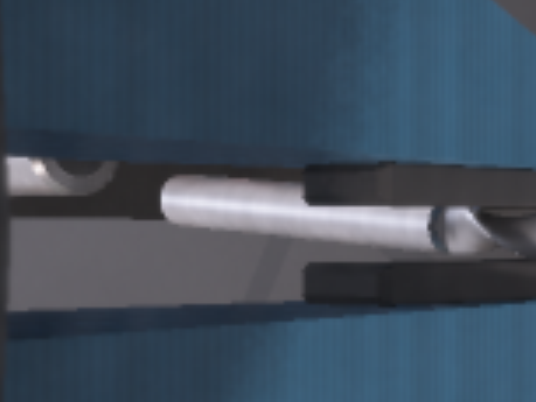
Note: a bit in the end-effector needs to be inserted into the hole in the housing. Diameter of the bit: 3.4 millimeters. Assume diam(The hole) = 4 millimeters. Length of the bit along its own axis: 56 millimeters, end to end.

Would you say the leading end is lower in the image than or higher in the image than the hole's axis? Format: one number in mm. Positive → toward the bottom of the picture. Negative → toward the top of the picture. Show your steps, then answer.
Leading end at (180, 199), hole at (80, 146)
Gap along the axis ≈ 6.6 mm
Pushed straight in, it lands at (117, 197)
Its miss has a component of 50.9 px toward the bottom of the picture
Scale that way ≈ 14.88 px/mm
Offset = 50.9 / 14.88 = 3.4 mm
Answer: +3.4
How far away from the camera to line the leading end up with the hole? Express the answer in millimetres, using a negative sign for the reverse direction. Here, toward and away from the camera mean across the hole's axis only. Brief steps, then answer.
Leading end at (180, 199), hole at (80, 146)
Gap along the axis ≈ 6.6 mm
Pushed straight in, it lands at (117, 197)
Its miss has a component of 36.4 px further from the camera
Scale that way ≈ 13.87 px/mm
Offset = 36.4 / 13.87 = 2.6 mm
Answer: -2.6
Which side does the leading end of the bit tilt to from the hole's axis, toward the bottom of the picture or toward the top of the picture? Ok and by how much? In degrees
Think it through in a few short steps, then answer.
Leading end at (180, 199)
30 mm back along its center line: (513, 230)
If it were straight, that would be at (529, 207)
The difference has a component of 22.9 px toward the bottom of the picture
At about 17.88 px/mm, that's 22.9 / 17.88 = 1.3 mm
Its tail end leans asin(1.3 / 30) = 2° that way, so its leading end points toward the top of the picture
Answer: 2 deg up
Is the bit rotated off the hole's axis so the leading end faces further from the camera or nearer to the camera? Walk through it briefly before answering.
Leading end at (180, 199)
30 mm back along its center line: (513, 230)
If it were straight, that would be at (529, 207)
The difference has a component of 14.8 px nearer to the camera
At about 12.34 px/mm, that's 14.8 / 12.34 = 1.2 mm
Its tail end leans asin(1.2 / 30) = 2° that way, so its leading end points further from the camera
Answer: further
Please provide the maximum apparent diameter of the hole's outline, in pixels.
60
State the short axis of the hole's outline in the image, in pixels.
56
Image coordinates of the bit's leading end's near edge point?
(157, 199)
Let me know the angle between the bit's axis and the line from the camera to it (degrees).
34
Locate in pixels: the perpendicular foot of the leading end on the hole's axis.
(144, 146)
